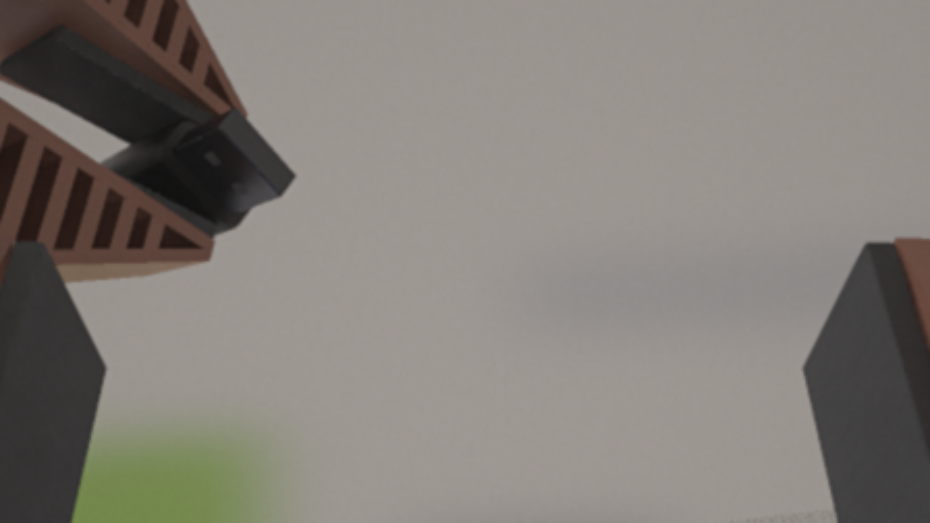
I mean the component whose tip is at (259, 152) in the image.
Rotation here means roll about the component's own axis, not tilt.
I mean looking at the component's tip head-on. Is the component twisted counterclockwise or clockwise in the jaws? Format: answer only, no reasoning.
clockwise
